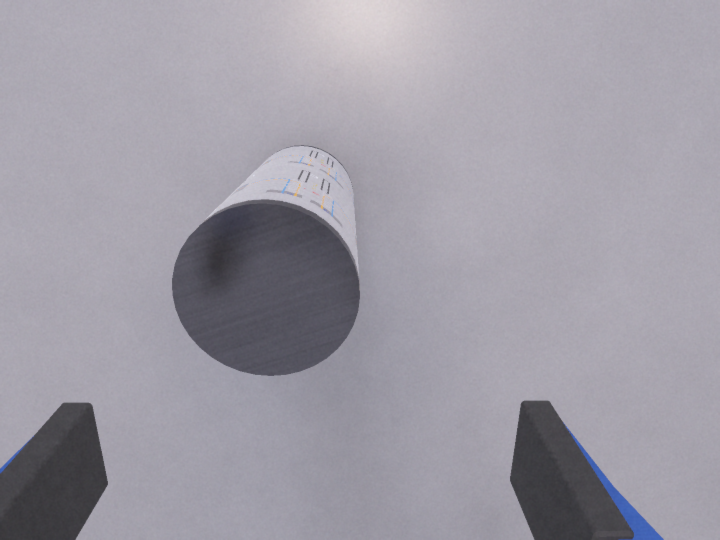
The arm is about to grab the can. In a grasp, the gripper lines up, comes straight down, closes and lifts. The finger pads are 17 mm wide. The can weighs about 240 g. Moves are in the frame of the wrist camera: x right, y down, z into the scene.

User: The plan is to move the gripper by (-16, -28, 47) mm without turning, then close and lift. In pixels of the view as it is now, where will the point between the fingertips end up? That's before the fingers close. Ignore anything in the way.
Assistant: (271, 293)

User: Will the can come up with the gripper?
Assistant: Yes

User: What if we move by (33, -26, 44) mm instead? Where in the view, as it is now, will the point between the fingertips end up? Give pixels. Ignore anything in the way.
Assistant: (442, 299)

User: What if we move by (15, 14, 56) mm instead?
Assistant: (377, 428)
